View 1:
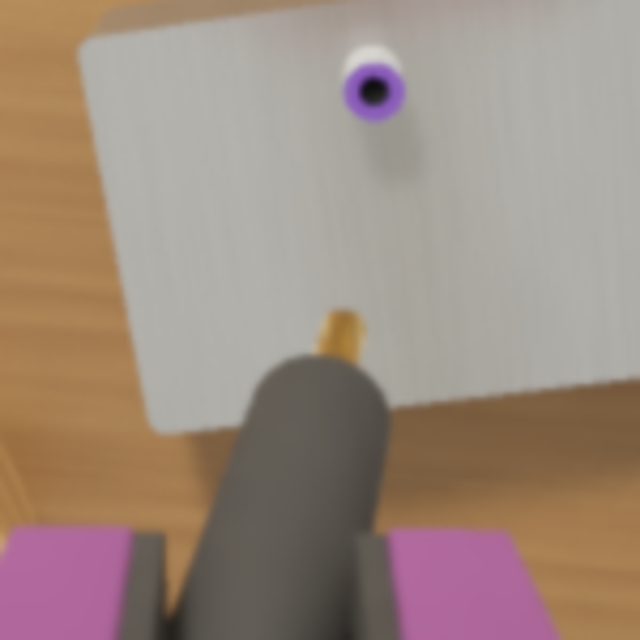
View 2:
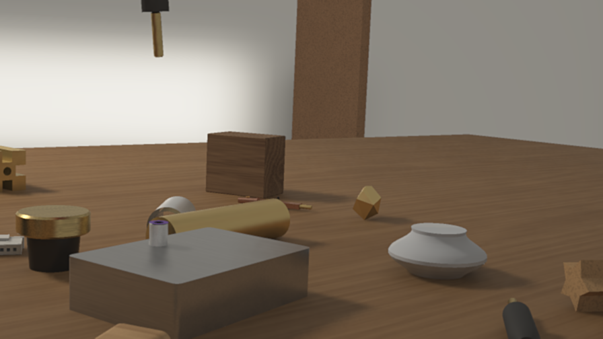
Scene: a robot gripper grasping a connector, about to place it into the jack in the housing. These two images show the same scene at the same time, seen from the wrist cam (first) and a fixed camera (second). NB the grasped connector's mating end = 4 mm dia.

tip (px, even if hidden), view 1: (344, 327)
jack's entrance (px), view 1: (374, 91)
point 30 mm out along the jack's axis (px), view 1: (381, 158)
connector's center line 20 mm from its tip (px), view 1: (316, 431)
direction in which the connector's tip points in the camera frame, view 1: [0.16, -0.29, 0.94]
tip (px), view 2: (158, 57)
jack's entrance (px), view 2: (158, 222)
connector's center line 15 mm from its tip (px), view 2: (156, 19)
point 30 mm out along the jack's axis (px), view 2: (160, 151)
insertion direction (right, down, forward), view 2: [-0.04, 0.99, 0.12]
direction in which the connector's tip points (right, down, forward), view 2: [0.03, 0.98, 0.20]
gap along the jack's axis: 69 mm
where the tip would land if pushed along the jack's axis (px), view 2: (155, 224)
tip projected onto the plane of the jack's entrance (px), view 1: (340, 118)
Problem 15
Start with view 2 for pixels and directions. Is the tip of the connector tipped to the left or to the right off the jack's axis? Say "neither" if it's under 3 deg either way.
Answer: right
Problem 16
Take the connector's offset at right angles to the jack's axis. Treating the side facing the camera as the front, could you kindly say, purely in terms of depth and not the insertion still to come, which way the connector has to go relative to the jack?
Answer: Toward the back
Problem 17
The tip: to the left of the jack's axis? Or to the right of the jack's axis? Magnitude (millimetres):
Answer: 1 mm left
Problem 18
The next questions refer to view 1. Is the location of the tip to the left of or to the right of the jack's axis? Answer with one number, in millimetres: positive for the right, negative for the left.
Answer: -4
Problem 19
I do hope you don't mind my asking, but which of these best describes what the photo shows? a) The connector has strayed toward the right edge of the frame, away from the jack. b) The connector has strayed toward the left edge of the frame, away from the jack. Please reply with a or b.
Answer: b
